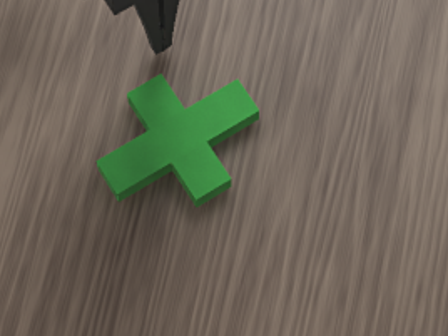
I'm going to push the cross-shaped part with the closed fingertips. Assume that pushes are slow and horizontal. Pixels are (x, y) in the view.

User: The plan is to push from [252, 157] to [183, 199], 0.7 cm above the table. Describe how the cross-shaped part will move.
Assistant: It slides, and turns clockwise by about 35° (seen from above).

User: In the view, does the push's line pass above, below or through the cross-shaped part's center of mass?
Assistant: Below it

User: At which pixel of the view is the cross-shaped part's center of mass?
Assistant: [178, 139]
